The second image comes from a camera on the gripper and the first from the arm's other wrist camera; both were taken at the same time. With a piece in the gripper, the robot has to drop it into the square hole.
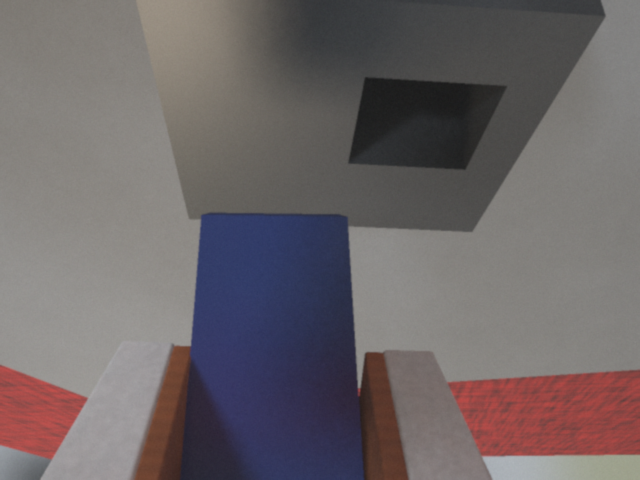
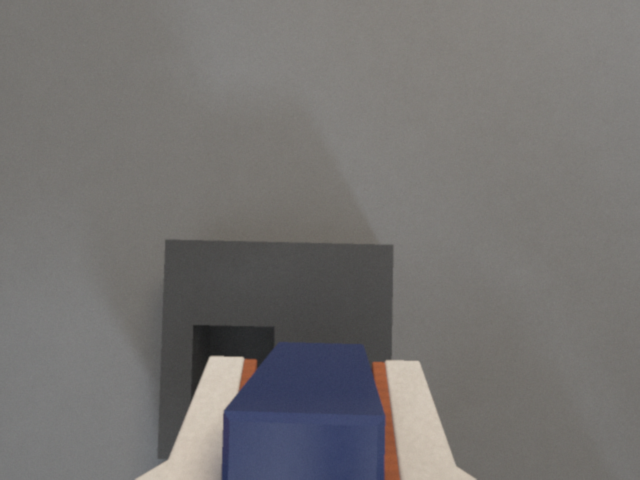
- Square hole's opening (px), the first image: (420, 128)
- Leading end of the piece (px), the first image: (274, 243)
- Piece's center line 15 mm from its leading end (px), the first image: (273, 357)
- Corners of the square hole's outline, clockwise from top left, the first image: (364, 77), (507, 85), (465, 169), (347, 163)
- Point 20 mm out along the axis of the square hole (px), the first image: (431, 248)
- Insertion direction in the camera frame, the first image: [0.01, -0.88, 0.48]
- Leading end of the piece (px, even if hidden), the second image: (320, 384)
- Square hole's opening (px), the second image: (232, 366)
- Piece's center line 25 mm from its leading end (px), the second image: (315, 417)
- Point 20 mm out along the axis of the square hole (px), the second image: (218, 383)
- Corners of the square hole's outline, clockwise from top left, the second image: (193, 324), (274, 326), (272, 409), (190, 407)
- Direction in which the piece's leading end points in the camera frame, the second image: [0.03, 0.05, 1.00]
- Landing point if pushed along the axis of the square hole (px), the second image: (319, 367)
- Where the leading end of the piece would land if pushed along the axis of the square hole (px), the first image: (281, 121)
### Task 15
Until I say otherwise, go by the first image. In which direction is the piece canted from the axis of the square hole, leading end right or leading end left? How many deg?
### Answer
2.3° left
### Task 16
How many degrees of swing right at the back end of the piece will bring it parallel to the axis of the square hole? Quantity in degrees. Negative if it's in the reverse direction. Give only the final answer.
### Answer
-2.3
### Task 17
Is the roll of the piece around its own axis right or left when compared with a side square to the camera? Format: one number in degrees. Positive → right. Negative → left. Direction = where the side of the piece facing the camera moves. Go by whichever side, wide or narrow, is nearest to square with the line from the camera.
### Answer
+0.1
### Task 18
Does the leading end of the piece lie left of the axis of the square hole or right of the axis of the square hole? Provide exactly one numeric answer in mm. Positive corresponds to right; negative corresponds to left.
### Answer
-20.3
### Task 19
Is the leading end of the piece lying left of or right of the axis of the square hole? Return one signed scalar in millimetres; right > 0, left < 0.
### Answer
-20.3
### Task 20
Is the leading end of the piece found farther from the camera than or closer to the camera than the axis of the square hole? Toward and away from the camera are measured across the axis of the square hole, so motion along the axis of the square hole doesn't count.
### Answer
Closer
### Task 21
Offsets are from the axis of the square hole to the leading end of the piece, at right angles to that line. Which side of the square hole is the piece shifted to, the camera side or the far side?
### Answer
The camera side, 2.5 mm.
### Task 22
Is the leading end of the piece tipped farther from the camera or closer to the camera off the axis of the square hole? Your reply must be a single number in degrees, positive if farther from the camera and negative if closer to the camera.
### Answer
-0.2
